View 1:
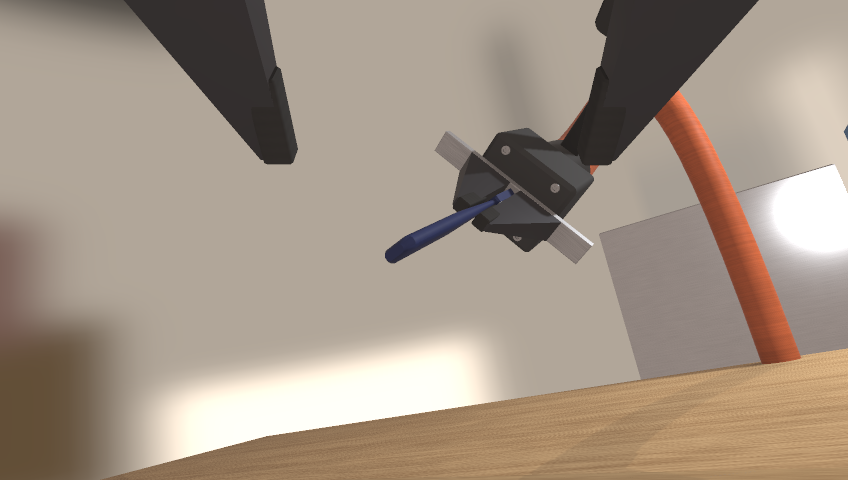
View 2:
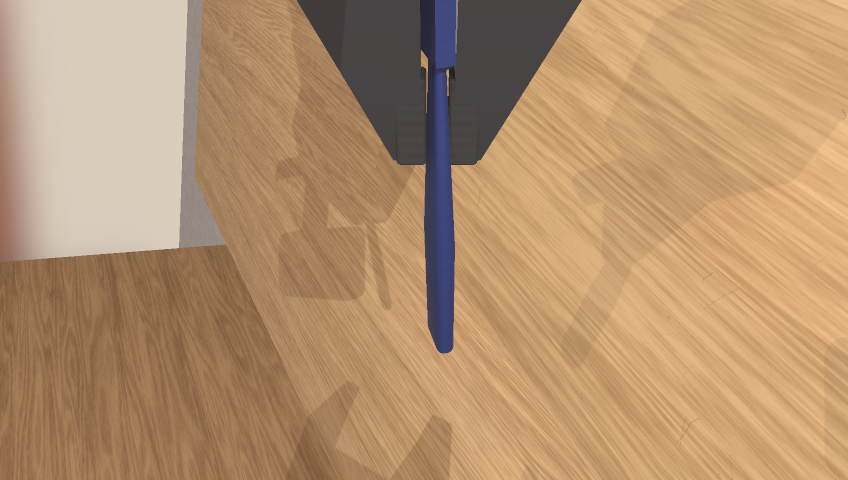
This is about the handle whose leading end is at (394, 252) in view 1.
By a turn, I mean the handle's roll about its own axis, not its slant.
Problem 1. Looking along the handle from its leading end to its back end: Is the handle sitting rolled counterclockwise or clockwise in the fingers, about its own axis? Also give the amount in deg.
Clockwise, 18°
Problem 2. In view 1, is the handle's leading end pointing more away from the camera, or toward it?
Toward
